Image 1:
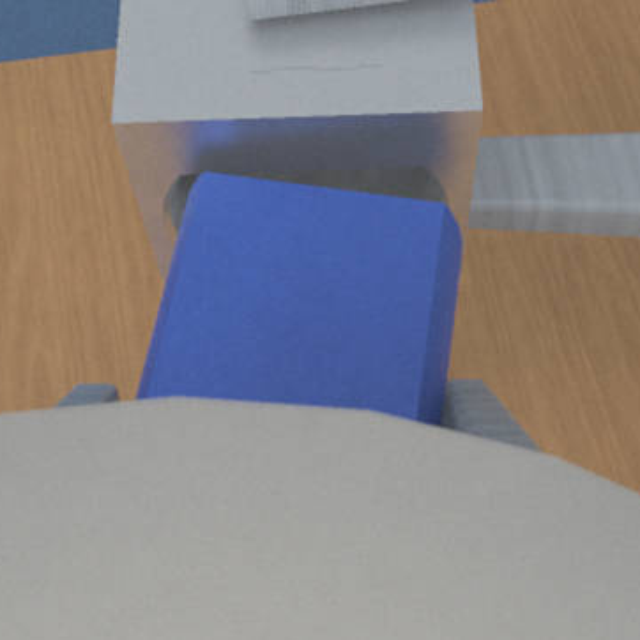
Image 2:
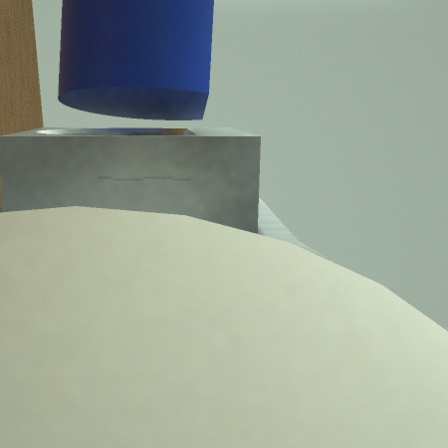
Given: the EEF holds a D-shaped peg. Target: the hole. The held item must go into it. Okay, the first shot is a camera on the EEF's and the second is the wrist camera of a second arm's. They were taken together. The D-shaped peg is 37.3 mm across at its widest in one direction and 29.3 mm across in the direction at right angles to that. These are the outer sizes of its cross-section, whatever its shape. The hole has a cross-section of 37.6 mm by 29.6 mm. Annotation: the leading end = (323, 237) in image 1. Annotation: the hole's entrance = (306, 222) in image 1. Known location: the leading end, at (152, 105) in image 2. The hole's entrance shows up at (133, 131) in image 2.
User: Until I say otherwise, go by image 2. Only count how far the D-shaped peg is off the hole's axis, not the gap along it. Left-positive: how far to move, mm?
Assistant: 3.8 mm
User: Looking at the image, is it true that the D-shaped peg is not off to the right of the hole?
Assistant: No
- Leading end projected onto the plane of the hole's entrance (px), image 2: (152, 131)
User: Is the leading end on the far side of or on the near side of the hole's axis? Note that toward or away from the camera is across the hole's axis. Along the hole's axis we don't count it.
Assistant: Near side
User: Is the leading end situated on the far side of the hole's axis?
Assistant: No
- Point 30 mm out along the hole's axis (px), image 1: (309, 420)
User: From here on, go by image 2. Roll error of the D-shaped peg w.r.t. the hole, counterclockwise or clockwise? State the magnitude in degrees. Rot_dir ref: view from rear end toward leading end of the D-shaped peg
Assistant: Clockwise, 3°
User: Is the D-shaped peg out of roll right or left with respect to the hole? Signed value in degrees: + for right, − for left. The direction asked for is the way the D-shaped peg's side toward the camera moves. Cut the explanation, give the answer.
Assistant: -3
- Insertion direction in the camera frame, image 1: [-0.02, -0.91, 0.41]
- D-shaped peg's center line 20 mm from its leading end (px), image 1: (299, 366)
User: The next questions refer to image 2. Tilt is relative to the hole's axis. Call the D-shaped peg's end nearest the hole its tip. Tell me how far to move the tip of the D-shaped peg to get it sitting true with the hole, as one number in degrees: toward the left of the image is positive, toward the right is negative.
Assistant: -3°
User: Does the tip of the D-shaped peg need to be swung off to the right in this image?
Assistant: Yes.
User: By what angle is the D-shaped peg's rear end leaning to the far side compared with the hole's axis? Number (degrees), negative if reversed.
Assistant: 10
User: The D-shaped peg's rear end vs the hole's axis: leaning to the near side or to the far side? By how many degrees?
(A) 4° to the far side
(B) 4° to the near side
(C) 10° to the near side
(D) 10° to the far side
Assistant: D
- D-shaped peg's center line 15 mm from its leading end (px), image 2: (155, 29)
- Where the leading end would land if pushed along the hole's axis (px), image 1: (322, 206)
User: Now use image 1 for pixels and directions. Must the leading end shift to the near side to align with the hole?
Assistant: No
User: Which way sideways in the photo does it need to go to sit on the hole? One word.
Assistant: left
